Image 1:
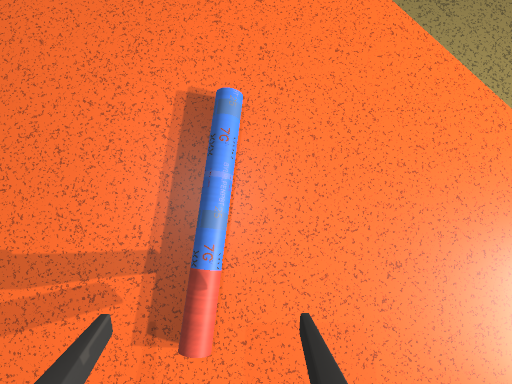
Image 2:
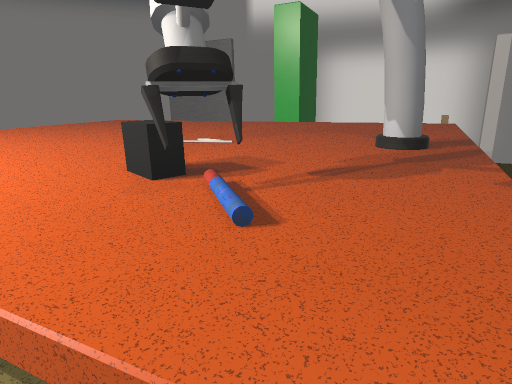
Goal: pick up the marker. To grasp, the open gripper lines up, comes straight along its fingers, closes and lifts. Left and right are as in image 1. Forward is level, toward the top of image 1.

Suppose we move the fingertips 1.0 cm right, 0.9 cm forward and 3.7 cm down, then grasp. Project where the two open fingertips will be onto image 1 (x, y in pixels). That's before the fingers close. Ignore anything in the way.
[164, 286] and [305, 286]

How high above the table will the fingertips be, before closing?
0.9 cm

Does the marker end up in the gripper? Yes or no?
Yes
